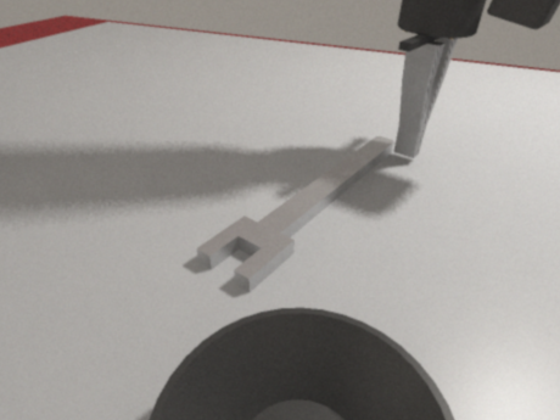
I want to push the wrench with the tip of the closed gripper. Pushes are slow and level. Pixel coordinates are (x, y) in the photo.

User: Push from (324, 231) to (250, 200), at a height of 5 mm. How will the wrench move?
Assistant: It slides, and turns clockwise by about 25° (seen from above).
